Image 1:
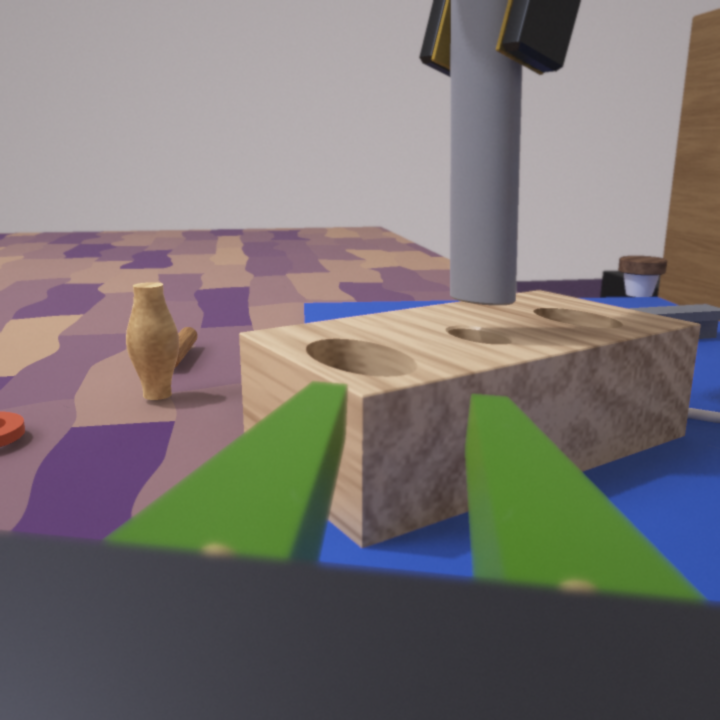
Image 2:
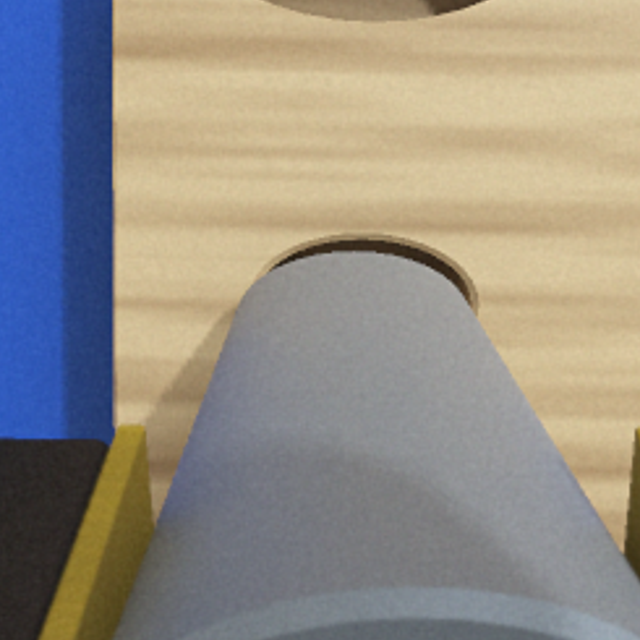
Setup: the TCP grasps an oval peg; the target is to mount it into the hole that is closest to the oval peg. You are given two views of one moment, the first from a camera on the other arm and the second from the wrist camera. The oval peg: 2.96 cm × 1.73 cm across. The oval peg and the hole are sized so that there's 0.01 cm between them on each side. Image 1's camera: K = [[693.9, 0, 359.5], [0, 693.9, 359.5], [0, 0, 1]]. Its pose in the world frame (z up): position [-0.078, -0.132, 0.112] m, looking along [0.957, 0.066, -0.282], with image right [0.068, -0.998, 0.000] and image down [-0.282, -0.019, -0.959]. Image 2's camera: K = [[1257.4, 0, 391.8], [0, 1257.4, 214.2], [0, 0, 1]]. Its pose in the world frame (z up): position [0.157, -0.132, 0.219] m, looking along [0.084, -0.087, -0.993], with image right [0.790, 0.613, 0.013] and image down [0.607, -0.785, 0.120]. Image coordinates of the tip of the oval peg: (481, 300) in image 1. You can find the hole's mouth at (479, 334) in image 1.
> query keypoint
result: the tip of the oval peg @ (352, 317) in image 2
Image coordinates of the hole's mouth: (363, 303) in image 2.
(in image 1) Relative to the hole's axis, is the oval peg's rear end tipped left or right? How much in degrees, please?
2° left
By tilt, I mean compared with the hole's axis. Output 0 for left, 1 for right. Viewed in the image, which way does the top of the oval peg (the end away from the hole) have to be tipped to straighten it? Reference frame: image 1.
1
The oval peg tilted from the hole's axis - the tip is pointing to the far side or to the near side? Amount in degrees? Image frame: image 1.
1° to the near side
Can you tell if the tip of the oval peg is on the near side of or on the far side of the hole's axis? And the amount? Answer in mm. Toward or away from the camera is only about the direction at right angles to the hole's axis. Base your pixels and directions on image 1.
1 mm to the near side
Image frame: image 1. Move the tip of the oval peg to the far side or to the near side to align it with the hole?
Far side
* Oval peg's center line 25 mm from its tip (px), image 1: (482, 230)
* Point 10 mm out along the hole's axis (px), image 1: (480, 308)
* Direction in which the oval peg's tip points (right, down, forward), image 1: [0.03, 0.97, 0.25]
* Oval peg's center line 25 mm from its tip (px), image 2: (357, 362)
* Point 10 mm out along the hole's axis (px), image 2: (362, 318)
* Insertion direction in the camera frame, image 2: [-0.01, -0.12, 0.99]
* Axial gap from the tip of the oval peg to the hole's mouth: 13 mm
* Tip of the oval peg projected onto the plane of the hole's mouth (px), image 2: (354, 298)
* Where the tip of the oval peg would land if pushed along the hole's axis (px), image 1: (480, 335)
